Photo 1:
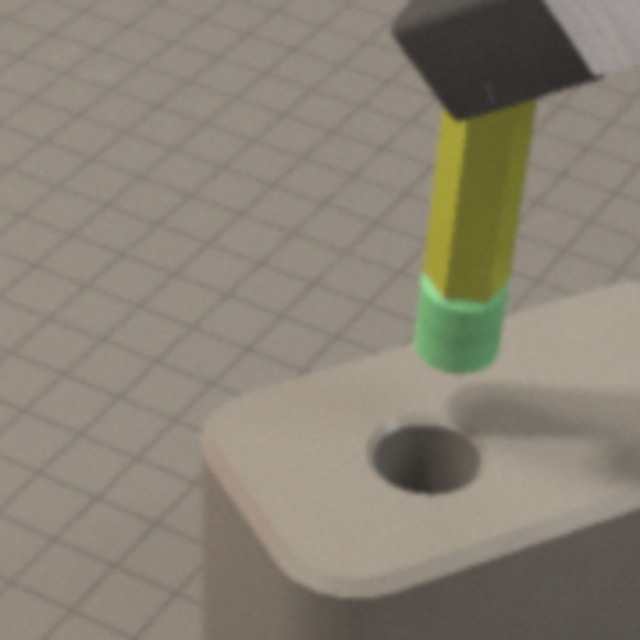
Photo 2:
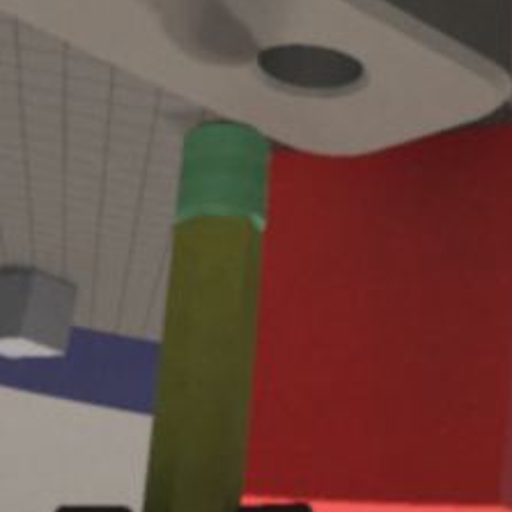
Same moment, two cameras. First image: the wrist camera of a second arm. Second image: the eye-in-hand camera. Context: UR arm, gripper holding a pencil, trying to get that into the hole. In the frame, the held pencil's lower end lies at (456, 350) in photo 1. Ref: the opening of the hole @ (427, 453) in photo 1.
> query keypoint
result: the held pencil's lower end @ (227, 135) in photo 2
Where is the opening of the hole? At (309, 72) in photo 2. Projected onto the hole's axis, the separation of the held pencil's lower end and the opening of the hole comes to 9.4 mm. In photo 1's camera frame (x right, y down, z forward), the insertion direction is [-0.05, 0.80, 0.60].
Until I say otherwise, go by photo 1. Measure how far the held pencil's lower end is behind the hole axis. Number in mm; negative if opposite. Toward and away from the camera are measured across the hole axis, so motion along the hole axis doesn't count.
8
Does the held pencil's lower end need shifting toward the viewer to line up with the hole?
Yes
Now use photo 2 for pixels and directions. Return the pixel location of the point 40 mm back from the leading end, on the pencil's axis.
(195, 471)
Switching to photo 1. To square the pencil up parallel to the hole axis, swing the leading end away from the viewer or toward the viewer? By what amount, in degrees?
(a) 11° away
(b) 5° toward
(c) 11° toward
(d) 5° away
b
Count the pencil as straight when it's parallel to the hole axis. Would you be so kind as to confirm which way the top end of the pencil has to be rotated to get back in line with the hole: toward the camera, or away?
Away
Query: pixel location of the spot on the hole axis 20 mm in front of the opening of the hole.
(437, 320)
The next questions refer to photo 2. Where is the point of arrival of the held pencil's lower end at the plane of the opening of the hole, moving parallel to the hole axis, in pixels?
(238, 64)
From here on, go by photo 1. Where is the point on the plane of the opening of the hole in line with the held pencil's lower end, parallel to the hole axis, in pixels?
(451, 411)
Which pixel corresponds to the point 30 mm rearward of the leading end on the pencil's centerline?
(483, 154)
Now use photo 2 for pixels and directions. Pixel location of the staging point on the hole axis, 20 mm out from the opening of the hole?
(288, 229)
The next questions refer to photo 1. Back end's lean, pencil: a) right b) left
a
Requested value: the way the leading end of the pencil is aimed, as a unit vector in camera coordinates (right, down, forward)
[-0.08, 0.74, 0.67]
